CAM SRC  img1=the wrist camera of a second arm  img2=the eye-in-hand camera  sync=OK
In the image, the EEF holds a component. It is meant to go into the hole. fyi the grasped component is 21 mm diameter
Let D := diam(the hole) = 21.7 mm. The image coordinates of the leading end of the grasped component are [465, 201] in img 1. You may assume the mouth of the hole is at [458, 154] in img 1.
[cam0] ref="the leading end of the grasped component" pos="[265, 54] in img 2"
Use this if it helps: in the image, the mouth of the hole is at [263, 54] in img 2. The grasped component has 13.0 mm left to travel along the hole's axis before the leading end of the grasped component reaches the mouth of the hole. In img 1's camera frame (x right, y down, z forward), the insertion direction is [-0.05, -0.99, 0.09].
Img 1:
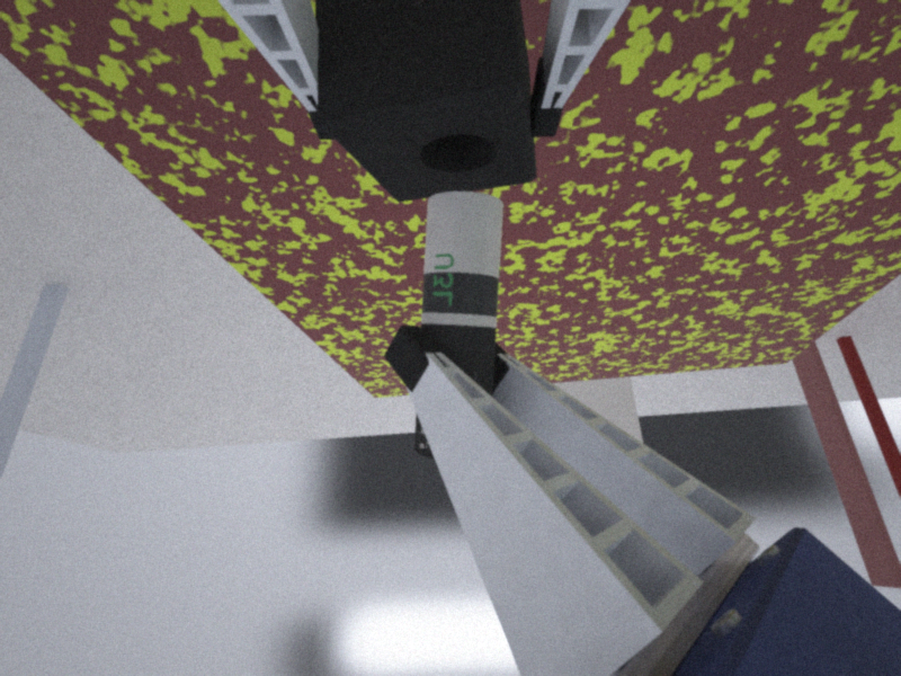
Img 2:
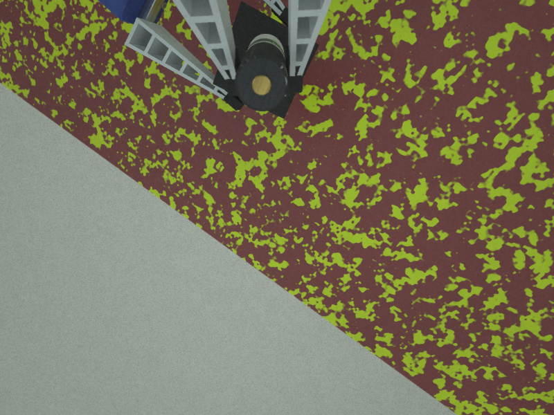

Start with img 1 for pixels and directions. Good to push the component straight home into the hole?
Not yet. Tilt the component's rear end 6° to the right and 5° toward the viewer, pivoting on its leading end. Move the component 1.4 mm to the left and 1.5 mm toward the viewer. Then guide it straight in.
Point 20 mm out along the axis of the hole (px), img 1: [461, 224]
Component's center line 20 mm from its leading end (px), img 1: [461, 273]
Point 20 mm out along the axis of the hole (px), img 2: [261, 54]
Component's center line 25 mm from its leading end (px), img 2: [264, 62]
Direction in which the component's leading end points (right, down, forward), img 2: [-0.01, -0.59, 0.81]
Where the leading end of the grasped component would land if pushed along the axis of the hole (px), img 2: [266, 54]
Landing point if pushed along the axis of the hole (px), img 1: [463, 157]
